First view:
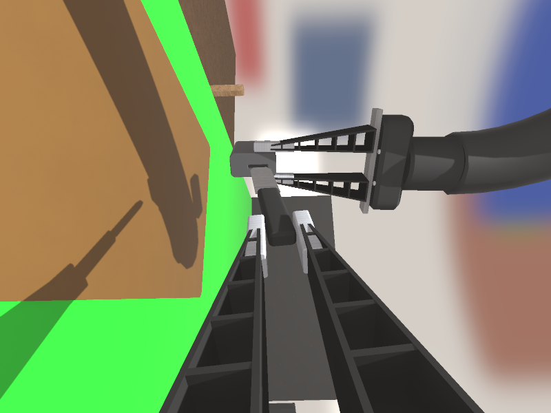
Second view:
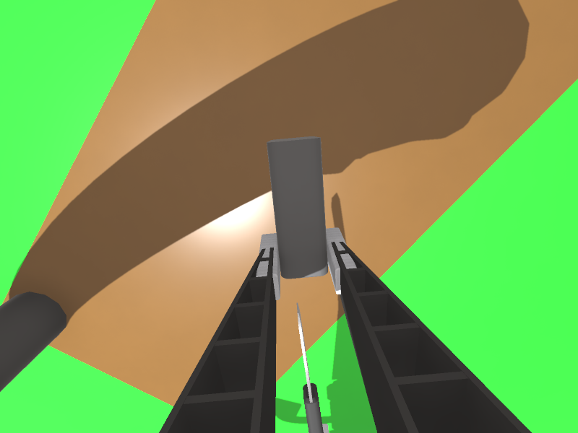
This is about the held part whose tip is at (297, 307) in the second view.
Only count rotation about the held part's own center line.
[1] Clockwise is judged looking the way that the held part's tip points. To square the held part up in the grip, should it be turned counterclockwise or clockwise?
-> counterclockwise
